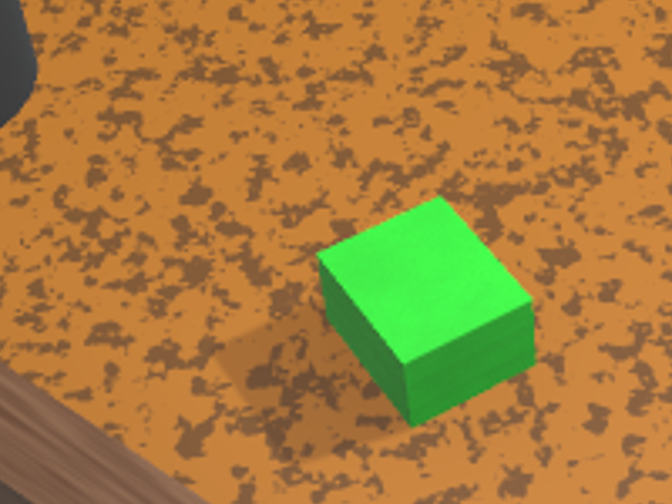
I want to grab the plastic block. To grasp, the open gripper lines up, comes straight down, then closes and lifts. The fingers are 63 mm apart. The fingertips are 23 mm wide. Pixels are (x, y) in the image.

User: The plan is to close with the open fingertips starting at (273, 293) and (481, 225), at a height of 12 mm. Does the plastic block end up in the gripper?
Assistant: Yes
